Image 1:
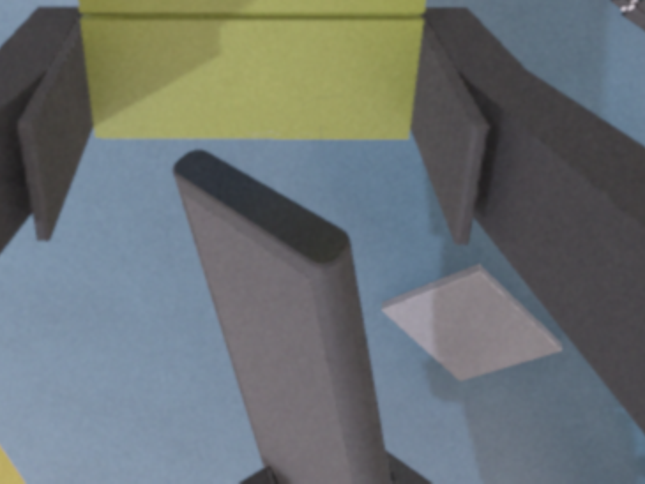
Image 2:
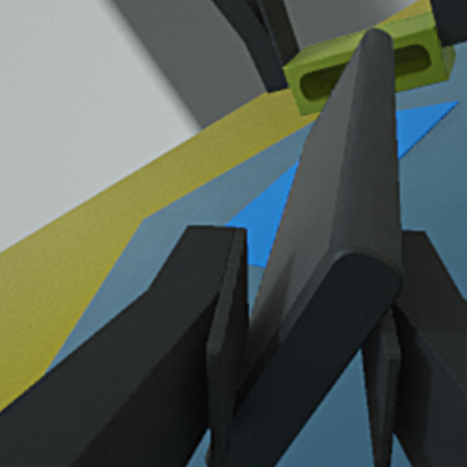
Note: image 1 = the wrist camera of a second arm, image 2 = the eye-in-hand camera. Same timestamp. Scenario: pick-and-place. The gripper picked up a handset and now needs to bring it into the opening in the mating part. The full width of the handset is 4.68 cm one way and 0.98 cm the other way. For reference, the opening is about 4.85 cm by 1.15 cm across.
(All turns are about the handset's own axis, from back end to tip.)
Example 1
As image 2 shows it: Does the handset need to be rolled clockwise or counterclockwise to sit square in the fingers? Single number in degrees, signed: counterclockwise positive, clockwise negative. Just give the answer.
26
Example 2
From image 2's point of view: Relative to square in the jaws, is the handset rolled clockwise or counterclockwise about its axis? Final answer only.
Clockwise
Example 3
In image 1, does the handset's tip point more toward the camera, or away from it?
Toward
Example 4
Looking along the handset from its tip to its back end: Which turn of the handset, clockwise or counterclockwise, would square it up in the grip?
Clockwise
